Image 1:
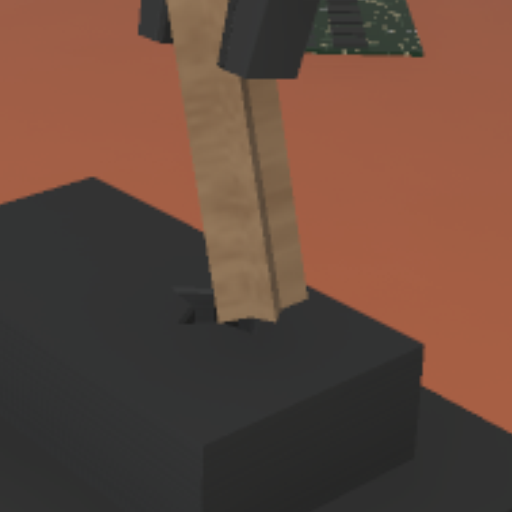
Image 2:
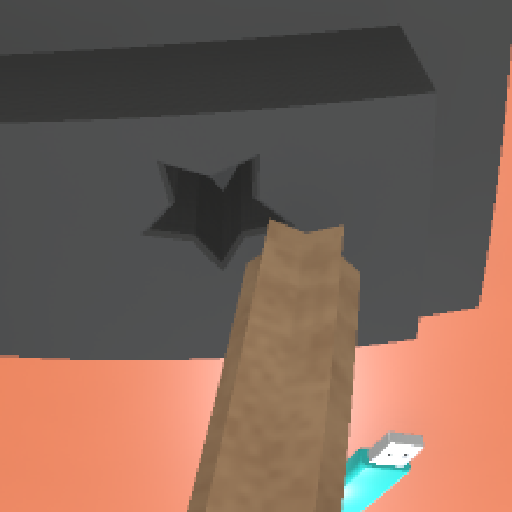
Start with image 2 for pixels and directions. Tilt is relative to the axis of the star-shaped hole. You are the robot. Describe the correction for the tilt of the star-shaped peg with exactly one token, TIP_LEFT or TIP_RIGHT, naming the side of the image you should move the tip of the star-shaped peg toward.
TIP_LEFT
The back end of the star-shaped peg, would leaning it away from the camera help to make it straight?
No
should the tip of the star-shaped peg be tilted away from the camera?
yes
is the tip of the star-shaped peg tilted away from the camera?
no
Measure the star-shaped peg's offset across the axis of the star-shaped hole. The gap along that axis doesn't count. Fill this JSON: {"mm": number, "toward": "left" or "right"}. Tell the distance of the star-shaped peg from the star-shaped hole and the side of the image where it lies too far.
{"mm": 13.4, "toward": "right"}
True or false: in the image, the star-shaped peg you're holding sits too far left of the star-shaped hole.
False
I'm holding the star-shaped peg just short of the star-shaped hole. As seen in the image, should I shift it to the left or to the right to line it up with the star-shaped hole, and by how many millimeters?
To the left, 13.4 mm
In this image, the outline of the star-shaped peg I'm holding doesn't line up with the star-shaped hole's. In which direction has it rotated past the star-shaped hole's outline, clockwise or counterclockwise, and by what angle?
Clockwise, 4°.
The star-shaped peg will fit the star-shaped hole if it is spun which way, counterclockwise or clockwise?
counterclockwise
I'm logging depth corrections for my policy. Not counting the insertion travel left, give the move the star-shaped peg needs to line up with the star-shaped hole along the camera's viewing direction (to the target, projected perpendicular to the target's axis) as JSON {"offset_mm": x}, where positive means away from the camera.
{"offset_mm": -4.3}
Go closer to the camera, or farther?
Closer.
